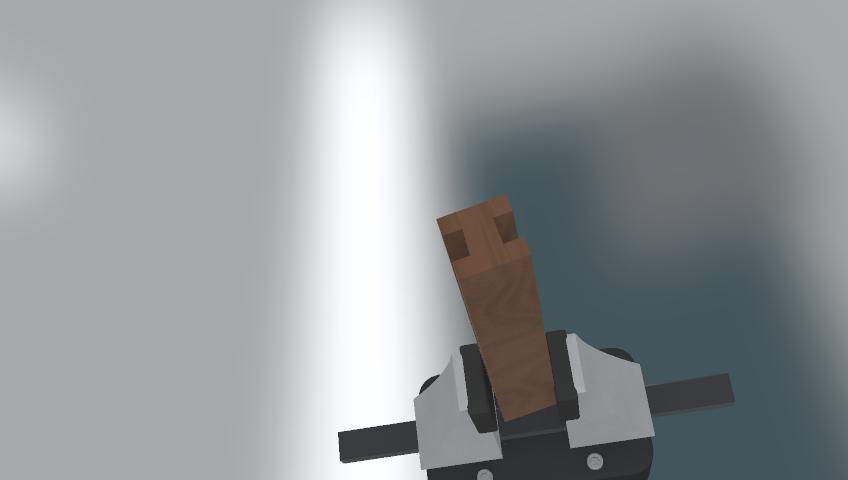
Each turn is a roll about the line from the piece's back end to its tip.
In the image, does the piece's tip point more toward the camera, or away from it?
Toward
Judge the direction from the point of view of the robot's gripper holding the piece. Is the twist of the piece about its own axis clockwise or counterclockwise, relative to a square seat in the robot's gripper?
Clockwise
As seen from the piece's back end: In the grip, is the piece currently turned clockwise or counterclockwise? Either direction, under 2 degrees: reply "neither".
Clockwise
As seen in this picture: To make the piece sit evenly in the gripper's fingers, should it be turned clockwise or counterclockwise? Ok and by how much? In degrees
12 degrees clockwise
